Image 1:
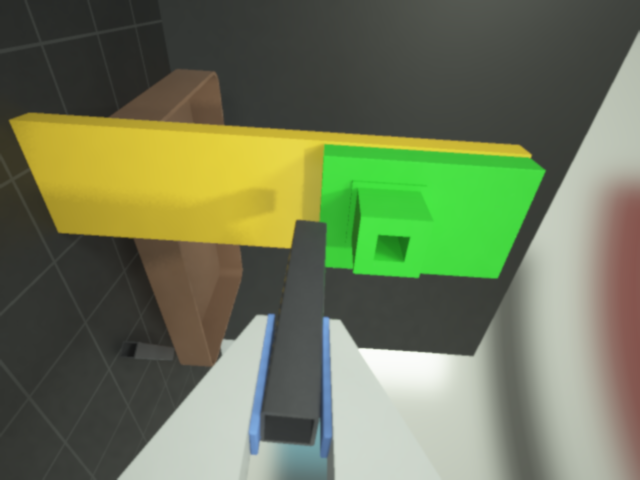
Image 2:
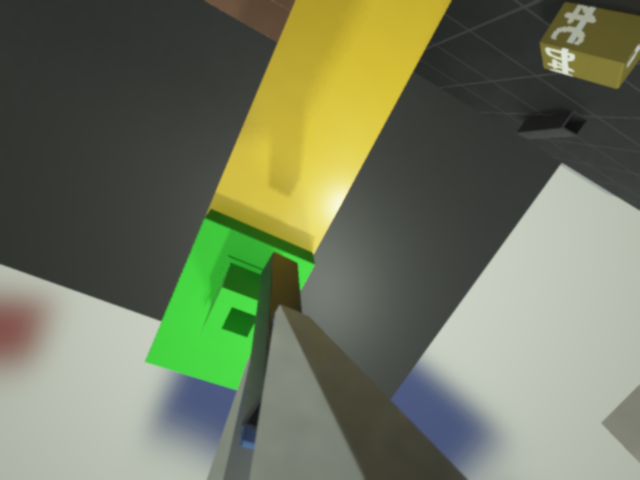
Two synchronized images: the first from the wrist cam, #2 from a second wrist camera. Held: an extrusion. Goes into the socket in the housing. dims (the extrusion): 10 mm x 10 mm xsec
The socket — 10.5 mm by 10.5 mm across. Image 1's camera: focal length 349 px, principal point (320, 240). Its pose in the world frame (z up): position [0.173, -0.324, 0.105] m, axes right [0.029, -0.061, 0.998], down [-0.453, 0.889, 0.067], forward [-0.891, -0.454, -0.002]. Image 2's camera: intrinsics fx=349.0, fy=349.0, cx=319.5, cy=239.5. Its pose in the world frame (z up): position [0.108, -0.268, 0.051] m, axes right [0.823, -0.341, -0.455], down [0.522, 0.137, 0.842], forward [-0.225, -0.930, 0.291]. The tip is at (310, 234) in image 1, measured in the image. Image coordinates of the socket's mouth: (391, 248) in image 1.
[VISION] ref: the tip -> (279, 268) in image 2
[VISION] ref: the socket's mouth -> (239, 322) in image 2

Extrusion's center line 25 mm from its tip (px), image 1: (304, 286)
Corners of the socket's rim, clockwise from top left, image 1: (377, 234), (410, 236), (404, 262), (373, 260)
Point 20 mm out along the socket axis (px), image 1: (400, 290)
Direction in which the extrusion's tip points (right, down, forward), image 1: [0.04, -0.56, 0.83]
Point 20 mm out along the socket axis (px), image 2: (232, 359)
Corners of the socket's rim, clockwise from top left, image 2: (231, 306), (258, 316), (247, 337), (221, 328)
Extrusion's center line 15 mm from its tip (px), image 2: (279, 289)
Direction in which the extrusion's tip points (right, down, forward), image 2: [-0.10, -0.37, 0.92]
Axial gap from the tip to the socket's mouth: 1 mm
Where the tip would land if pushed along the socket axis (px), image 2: (279, 267)
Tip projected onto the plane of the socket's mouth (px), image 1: (310, 233)
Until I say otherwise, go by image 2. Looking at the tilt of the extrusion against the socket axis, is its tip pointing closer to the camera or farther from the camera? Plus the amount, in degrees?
0°
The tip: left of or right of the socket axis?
Right
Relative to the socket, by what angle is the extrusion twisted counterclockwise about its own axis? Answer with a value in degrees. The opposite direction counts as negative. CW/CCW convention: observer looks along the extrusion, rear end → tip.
-3
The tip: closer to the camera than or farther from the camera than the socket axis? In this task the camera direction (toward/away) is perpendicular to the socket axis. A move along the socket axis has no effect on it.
Closer
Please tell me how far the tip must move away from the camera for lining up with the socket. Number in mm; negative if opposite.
25
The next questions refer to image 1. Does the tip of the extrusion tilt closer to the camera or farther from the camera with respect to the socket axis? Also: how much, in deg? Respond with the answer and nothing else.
0°
